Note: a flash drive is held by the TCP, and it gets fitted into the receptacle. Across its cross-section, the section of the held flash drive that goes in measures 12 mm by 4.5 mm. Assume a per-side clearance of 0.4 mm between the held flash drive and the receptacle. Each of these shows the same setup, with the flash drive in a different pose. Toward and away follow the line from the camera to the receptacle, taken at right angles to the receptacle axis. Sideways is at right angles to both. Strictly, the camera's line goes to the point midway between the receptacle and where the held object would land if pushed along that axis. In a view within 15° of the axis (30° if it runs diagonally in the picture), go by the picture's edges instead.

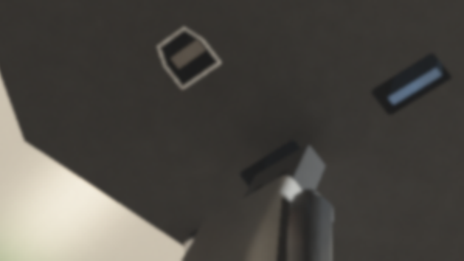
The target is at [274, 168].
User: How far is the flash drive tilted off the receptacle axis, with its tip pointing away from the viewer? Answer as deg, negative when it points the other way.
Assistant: -2.4
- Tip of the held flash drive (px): [290, 170]
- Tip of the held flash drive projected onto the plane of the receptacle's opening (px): [296, 155]
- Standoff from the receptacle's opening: 3.8 mm

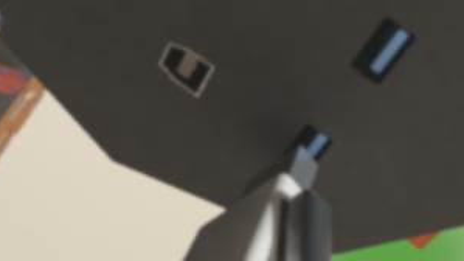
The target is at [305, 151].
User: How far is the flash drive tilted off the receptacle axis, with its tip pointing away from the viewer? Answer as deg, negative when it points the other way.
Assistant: 19.0
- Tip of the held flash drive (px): [282, 172]
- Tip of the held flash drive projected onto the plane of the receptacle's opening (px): [291, 156]
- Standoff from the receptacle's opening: 3.4 mm

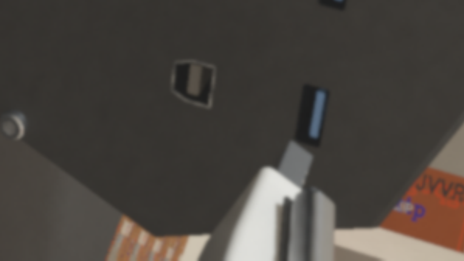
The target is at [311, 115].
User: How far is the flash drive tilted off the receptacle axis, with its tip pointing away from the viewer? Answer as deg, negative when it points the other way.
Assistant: 2.0
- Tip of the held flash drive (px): [282, 172]
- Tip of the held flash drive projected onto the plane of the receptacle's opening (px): [313, 103]
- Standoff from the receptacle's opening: 19.9 mm

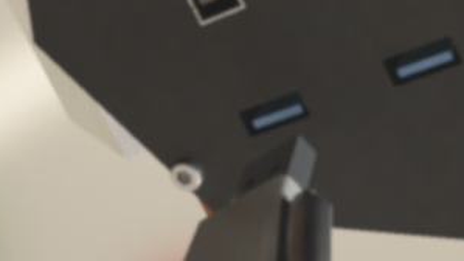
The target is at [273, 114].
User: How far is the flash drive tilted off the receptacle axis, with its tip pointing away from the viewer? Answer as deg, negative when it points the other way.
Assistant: -5.4
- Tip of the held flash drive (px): [280, 158]
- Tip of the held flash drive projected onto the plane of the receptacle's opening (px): [298, 121]
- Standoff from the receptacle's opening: 10.7 mm

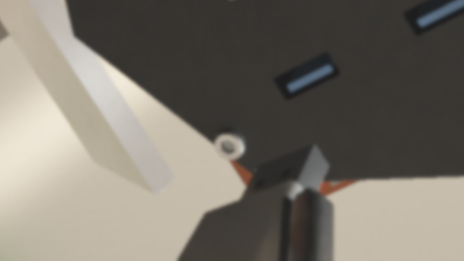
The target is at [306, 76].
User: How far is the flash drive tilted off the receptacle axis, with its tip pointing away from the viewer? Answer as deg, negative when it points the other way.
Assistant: -6.5
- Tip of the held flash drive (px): [292, 165]
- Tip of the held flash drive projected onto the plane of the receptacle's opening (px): [320, 95]
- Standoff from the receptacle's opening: 21.1 mm

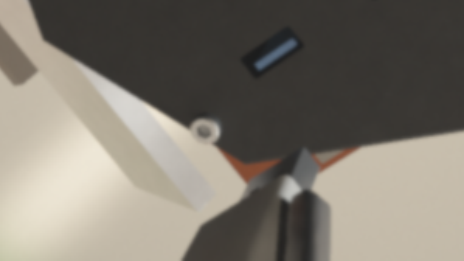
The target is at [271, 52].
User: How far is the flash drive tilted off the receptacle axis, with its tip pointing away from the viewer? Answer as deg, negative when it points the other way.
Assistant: 0.3
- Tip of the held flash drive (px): [284, 173]
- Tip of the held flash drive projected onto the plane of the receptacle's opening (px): [313, 98]
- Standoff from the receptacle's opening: 21.7 mm

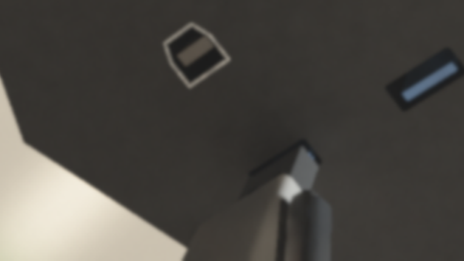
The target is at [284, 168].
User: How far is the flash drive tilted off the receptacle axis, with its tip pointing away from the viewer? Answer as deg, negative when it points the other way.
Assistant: 0.0
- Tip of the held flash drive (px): [282, 172]
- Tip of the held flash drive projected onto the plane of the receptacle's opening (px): [284, 168]
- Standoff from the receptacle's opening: 1.2 mm

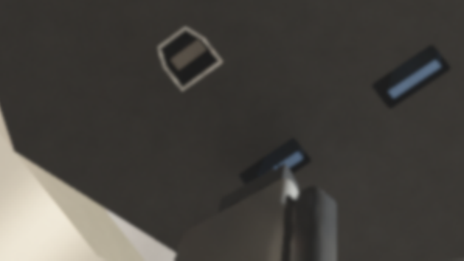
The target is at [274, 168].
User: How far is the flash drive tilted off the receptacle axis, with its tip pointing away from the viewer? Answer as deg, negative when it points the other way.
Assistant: 9.4
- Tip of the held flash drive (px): [260, 191]
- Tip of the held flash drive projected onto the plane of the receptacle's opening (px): [267, 173]
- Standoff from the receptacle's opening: 5.1 mm
